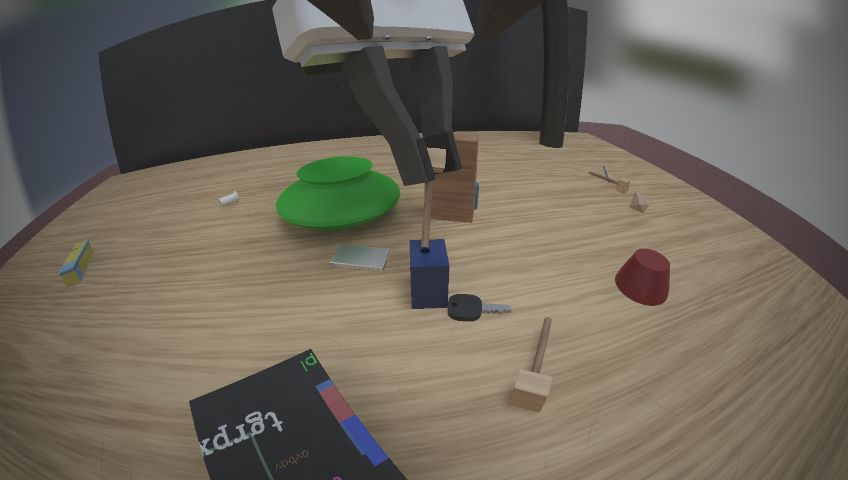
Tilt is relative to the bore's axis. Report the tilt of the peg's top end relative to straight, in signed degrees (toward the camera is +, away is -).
-29°
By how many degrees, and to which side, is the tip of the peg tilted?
5° to the left
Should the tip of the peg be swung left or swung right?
It should be swung right.
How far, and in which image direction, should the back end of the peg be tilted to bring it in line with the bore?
5° to the left
